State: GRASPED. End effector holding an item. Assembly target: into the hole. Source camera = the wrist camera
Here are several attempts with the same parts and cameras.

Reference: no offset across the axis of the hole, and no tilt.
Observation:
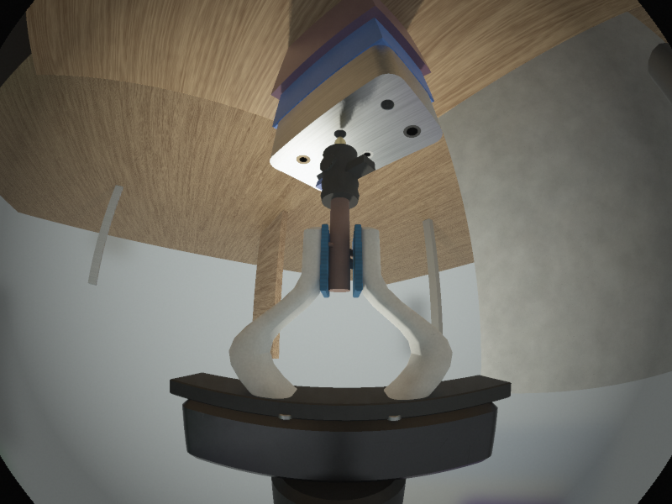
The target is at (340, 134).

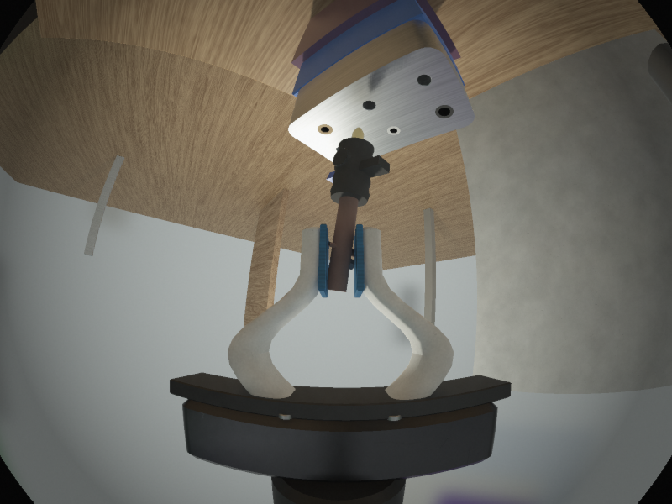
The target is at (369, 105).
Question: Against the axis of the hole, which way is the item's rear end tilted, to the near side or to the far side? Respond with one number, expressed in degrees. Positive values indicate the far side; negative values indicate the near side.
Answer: 4
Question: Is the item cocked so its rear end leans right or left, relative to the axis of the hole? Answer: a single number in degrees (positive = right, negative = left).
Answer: -4
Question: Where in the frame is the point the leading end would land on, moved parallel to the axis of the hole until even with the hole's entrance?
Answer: (359, 115)

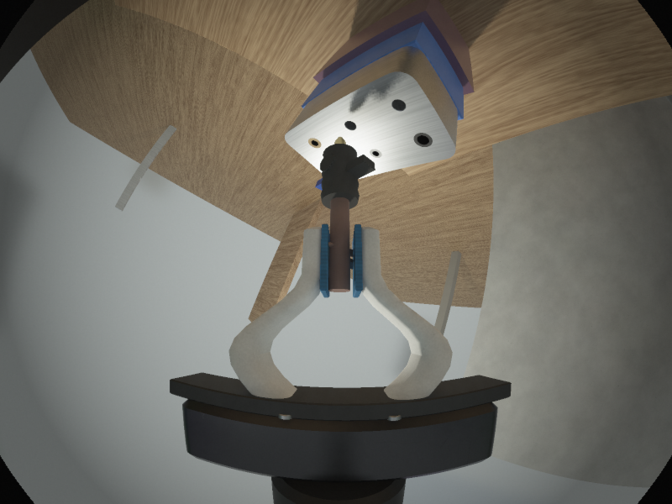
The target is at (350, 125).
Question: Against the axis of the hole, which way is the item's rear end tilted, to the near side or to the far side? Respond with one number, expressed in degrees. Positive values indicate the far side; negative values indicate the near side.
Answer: -6
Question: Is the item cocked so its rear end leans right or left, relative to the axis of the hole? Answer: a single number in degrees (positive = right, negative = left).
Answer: 18
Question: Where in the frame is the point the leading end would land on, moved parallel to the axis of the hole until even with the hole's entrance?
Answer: (344, 129)

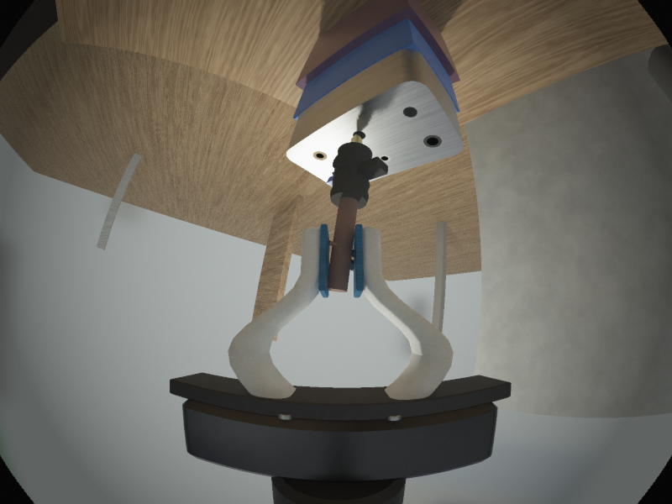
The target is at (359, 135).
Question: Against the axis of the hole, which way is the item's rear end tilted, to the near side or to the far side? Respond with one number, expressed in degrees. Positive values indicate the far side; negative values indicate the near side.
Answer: 0
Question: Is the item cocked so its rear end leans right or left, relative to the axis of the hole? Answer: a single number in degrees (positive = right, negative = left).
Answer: 0
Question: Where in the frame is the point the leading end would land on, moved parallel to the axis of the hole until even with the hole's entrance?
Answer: (357, 134)

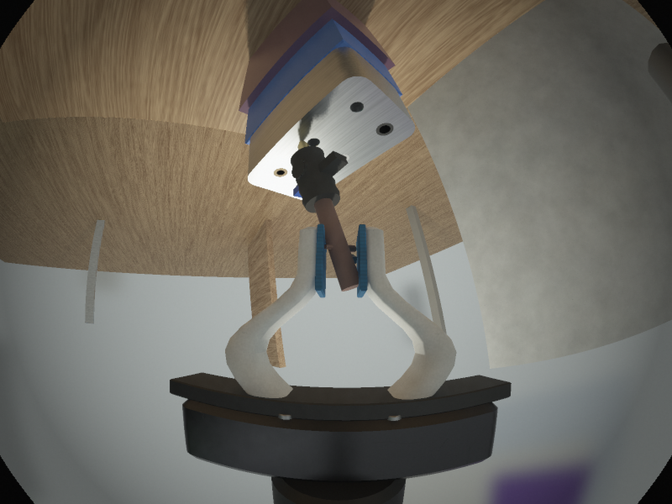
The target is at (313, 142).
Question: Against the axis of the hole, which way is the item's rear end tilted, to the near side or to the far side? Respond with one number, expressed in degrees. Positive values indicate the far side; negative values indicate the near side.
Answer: 0
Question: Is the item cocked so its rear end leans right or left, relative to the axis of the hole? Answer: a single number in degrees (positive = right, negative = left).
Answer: 9
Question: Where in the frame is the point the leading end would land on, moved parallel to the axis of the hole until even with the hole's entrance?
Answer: (301, 141)

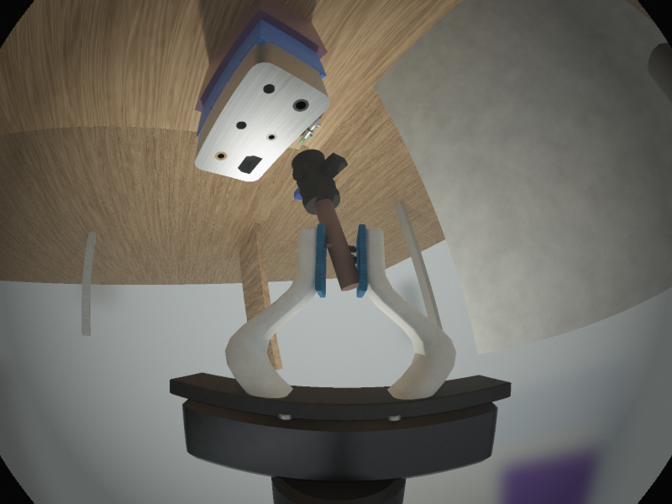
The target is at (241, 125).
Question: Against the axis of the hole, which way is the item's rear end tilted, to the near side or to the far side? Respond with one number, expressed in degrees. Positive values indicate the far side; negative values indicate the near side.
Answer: -4
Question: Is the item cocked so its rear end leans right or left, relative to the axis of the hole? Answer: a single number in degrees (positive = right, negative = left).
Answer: 5
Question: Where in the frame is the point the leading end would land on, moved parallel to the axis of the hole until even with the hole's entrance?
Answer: (296, 112)

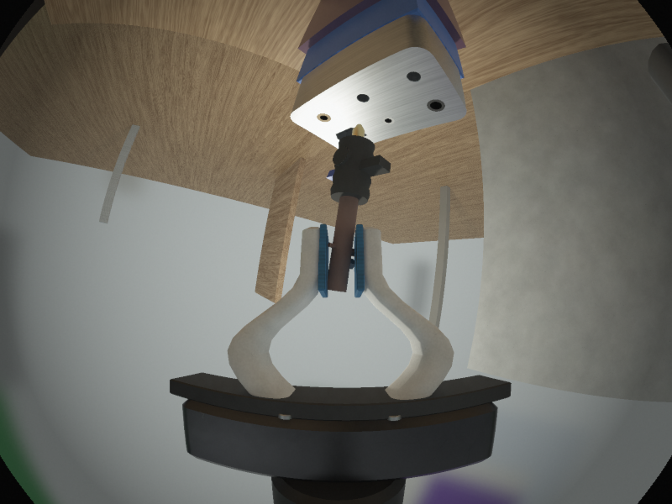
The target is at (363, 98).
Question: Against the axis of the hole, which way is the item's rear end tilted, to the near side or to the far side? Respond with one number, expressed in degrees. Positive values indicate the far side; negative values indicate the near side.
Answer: 0
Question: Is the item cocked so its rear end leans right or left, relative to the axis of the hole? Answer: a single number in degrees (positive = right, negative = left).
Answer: 0
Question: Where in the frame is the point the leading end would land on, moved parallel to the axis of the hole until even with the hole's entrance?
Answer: (363, 98)

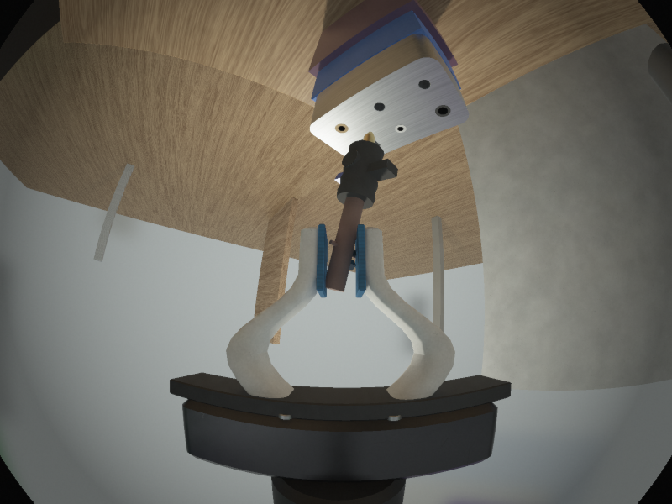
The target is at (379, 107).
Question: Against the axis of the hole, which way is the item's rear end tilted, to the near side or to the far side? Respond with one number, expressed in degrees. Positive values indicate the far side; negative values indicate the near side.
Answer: 3
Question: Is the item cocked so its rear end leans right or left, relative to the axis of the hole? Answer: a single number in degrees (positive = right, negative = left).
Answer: -9
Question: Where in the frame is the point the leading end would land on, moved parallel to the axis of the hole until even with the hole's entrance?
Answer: (370, 99)
